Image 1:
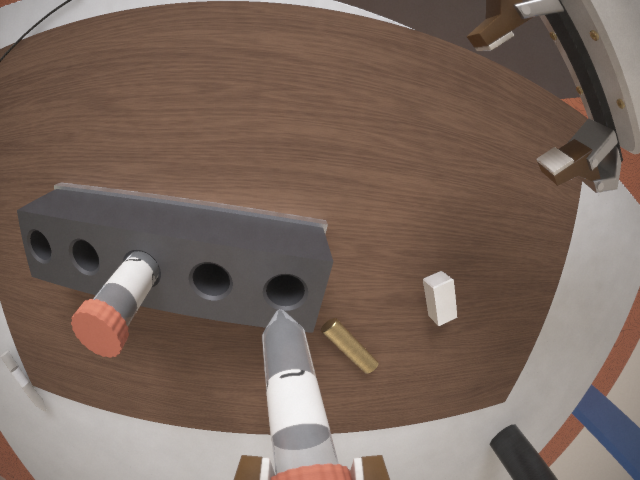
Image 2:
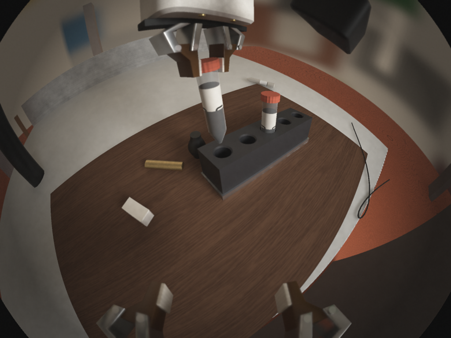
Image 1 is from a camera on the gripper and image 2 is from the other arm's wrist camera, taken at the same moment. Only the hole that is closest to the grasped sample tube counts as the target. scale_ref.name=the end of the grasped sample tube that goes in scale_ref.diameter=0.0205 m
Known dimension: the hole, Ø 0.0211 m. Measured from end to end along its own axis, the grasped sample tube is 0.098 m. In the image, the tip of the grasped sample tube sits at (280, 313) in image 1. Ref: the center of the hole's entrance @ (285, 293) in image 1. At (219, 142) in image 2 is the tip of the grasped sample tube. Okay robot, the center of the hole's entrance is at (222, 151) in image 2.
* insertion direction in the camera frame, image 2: [0.08, 0.70, 0.70]

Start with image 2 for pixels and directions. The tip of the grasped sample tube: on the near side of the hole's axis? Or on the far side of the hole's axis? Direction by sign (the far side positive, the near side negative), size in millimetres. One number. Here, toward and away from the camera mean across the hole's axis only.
6.8

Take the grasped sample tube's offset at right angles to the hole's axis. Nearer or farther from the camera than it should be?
farther
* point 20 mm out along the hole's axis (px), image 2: (221, 137)

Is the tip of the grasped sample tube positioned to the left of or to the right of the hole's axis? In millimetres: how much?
2.2 mm left

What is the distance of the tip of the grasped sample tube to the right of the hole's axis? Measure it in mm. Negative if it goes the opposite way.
-2.2
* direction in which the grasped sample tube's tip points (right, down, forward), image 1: [-0.18, -0.41, 0.89]
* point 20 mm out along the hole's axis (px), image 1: (285, 317)

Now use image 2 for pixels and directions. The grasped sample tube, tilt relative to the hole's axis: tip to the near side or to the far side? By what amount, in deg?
5 degrees to the far side

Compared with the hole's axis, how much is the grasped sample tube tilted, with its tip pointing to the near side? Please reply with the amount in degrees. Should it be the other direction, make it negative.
-5
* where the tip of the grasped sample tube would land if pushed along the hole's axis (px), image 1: (280, 302)
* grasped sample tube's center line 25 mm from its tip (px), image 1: (285, 346)
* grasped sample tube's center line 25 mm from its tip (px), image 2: (216, 125)
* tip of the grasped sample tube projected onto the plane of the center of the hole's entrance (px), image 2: (220, 148)

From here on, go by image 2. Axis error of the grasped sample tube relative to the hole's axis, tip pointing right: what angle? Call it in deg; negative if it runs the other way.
3

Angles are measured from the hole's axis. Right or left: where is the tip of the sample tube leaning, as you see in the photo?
right
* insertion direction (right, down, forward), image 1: [-0.08, -0.44, 0.89]

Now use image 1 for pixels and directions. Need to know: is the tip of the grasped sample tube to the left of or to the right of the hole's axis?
left

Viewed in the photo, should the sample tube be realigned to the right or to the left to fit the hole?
Right
